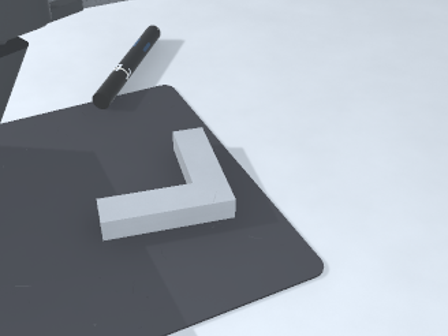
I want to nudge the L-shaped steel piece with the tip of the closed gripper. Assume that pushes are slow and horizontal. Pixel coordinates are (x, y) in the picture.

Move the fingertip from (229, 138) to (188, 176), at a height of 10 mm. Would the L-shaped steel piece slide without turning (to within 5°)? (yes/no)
no
